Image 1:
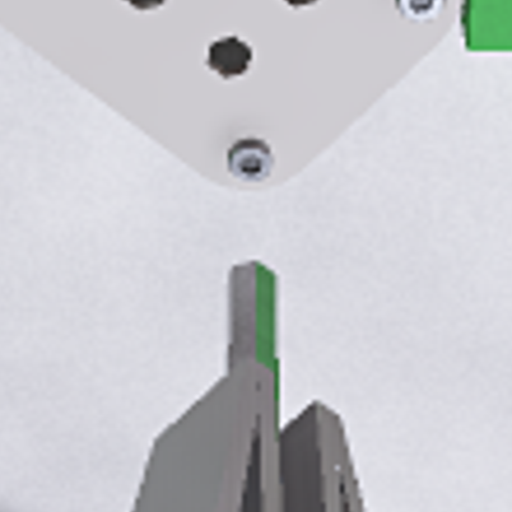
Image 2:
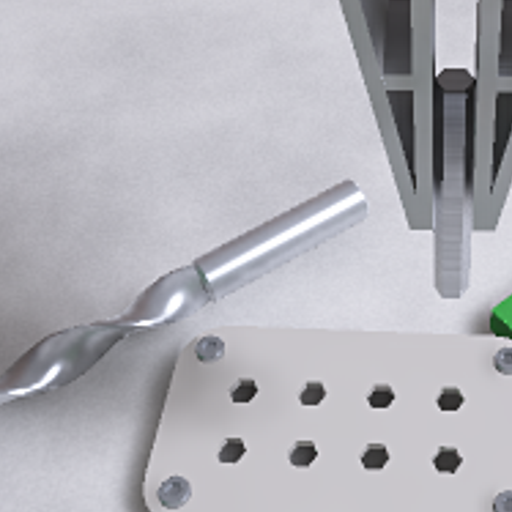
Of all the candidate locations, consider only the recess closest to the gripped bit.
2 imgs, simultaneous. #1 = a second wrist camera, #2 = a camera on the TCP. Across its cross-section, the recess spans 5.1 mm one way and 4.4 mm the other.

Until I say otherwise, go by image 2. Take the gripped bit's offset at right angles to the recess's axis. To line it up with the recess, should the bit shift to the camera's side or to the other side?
the camera's side
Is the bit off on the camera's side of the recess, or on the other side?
the other side
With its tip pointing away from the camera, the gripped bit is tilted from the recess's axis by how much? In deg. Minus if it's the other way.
0
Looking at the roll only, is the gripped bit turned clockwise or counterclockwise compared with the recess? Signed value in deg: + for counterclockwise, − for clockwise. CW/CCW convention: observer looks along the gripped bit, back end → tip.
1
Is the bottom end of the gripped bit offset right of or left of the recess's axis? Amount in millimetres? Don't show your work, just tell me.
right, 0.3 mm
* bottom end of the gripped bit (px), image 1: [250, 279]
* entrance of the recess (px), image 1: [229, 57]
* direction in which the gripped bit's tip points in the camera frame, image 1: [0.00, -0.71, 0.70]
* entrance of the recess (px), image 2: [446, 459]
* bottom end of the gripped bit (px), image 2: [451, 286]
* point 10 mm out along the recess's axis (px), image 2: [447, 428]
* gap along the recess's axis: 41.6 mm
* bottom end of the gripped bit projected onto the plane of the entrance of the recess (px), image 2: [448, 441]
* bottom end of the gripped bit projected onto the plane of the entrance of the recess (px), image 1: [250, 38]
